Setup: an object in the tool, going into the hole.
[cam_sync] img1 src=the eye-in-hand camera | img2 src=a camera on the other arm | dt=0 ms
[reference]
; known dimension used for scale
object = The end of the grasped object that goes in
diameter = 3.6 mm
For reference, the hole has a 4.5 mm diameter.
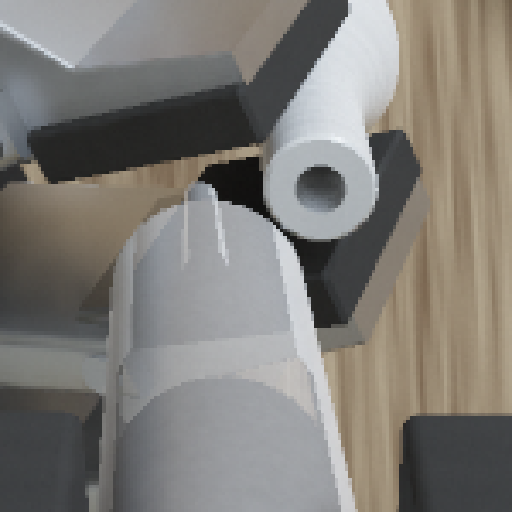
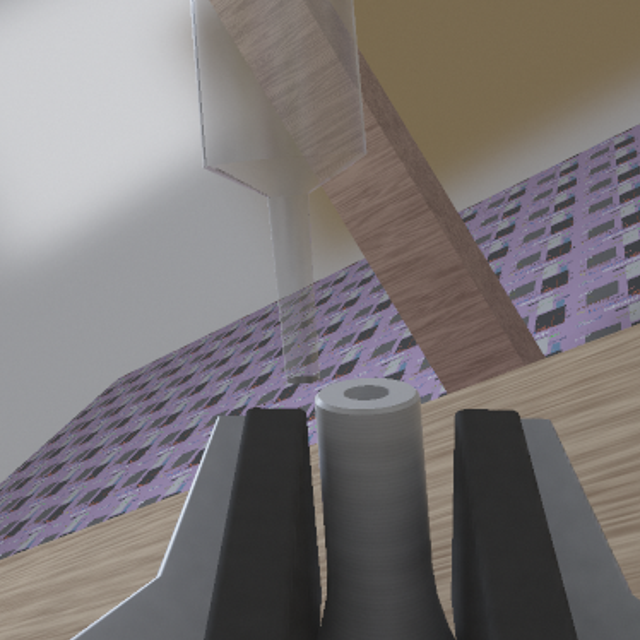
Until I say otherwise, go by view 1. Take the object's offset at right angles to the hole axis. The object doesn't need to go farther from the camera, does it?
Yes, it does.
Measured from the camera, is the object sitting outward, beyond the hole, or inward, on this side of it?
Inward
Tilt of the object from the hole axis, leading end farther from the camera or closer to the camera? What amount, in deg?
2° farther
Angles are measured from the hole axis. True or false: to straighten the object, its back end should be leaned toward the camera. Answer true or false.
false
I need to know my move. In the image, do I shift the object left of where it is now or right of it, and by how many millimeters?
Right of it, 10.6 mm
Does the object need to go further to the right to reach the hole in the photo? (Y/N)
Y
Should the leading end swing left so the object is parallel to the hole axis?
no
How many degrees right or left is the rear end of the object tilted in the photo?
3° right.
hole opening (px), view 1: (320, 189)
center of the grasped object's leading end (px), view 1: (200, 197)
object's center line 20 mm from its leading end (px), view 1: (208, 297)
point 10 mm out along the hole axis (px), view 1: (328, 237)
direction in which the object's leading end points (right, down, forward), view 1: [0.03, -0.18, 0.98]
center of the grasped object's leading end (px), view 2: (303, 379)
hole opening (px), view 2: (366, 392)
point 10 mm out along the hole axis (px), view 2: (358, 290)
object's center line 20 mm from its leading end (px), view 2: (283, 148)
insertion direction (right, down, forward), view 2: [0.07, 1.00, 0.00]
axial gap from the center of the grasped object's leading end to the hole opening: 4.3 mm
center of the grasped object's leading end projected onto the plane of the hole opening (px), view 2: (306, 429)
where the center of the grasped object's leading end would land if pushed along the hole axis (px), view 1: (201, 178)
